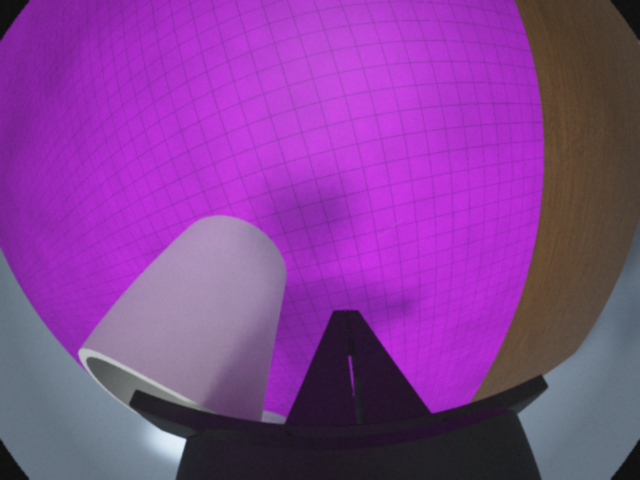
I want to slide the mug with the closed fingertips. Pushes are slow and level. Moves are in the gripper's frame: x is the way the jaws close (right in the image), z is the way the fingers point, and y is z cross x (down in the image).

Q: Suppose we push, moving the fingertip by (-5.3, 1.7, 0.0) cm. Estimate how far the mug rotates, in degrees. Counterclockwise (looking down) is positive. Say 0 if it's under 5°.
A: 0

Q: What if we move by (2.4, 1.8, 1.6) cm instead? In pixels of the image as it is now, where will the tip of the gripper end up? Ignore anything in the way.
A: (387, 315)

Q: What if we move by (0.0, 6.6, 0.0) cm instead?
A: (335, 390)

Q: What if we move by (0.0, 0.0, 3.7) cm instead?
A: (338, 261)
